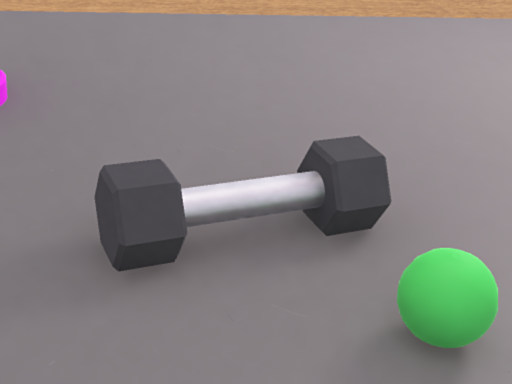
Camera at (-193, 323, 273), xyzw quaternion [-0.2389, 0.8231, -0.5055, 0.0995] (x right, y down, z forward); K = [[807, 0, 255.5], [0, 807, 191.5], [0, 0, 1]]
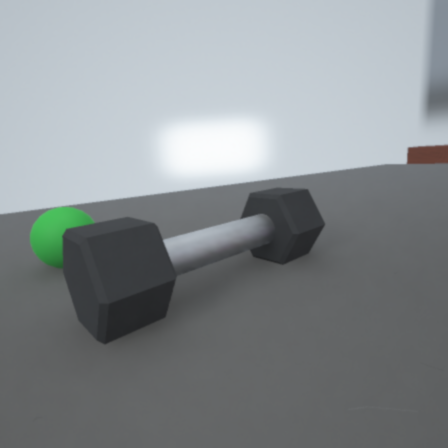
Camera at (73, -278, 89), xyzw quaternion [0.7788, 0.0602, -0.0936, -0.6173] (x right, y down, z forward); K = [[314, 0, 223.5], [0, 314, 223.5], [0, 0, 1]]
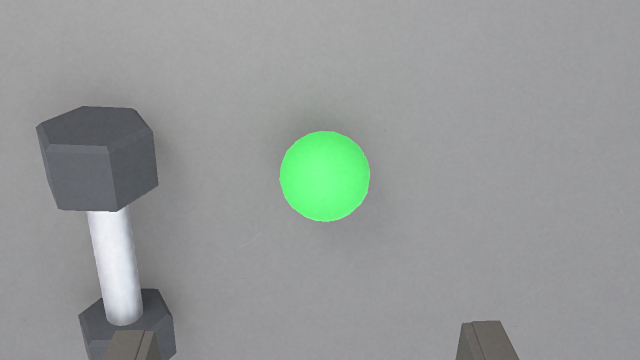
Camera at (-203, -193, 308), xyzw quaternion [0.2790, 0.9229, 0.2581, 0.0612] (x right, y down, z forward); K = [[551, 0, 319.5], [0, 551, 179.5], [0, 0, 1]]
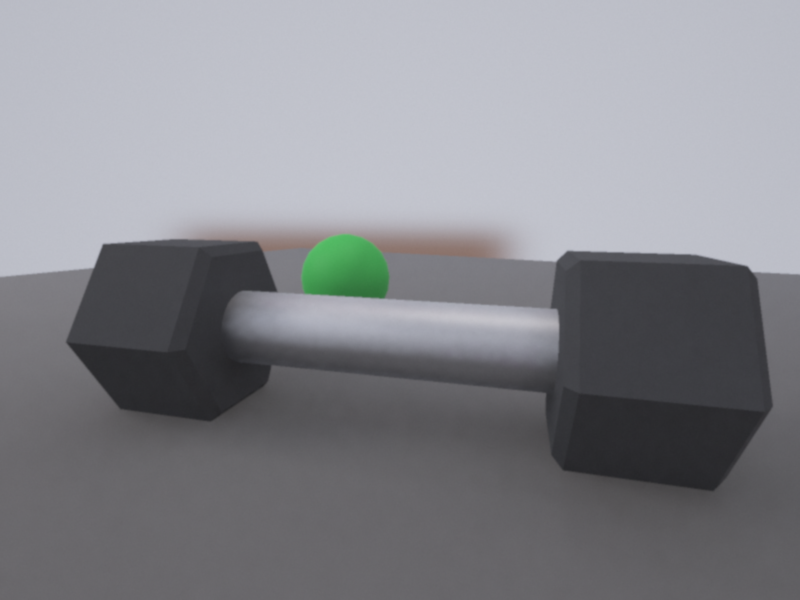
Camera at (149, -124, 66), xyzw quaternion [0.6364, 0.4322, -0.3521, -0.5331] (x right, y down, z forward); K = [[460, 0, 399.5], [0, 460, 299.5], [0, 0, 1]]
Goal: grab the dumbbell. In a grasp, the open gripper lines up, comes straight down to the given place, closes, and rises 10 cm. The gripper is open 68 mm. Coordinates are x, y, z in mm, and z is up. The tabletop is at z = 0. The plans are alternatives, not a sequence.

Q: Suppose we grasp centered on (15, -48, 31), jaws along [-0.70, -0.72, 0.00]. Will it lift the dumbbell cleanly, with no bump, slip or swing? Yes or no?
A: No

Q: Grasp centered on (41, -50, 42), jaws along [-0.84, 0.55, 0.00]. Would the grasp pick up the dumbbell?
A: No
